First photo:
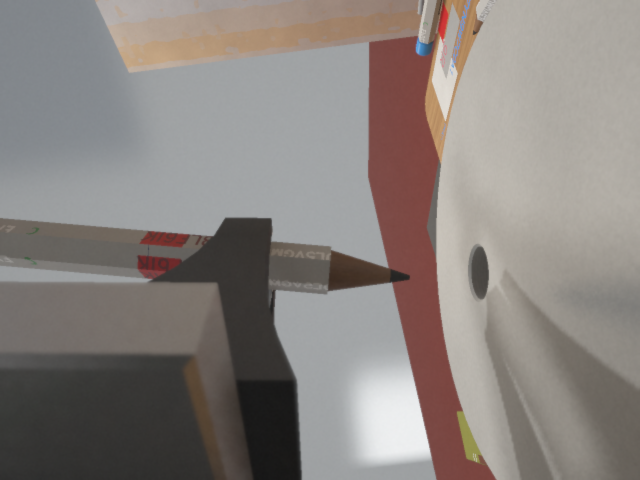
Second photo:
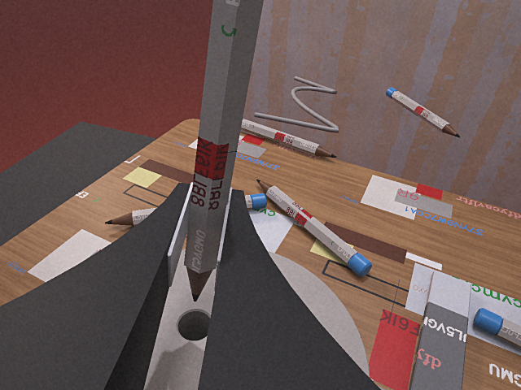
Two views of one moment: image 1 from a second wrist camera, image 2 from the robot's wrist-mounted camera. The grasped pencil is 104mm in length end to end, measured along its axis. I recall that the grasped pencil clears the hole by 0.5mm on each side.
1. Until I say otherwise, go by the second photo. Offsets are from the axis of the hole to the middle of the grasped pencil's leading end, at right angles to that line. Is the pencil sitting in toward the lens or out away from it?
in
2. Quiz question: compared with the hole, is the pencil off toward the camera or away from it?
Toward it
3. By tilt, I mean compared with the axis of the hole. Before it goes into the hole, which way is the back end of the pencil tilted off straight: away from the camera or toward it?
The back end is tilted 3.2° away from the camera.
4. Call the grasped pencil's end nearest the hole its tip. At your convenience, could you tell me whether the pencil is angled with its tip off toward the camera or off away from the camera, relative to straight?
Toward
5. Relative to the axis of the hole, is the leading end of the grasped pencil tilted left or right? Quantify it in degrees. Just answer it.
Left, 3.8 degrees
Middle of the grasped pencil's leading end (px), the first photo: x=409, y=277
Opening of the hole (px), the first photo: x=477, y=272
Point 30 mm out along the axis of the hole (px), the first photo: x=338, y=272
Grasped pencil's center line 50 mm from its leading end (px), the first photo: x=178, y=257
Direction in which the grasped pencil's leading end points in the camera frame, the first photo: [1.00, 0.09, -0.02]
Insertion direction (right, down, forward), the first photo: [1.00, 0.00, 0.00]
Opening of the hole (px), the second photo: x=195, y=324
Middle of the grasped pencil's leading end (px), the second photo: x=195, y=300
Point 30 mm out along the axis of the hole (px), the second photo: x=198, y=264
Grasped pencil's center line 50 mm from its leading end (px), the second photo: x=215, y=161
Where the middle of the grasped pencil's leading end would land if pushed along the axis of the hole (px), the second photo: x=193, y=328
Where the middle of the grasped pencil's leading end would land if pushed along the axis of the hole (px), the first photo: x=479, y=277
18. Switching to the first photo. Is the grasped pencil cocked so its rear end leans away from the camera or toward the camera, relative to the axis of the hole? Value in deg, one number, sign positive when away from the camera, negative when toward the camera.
0.7
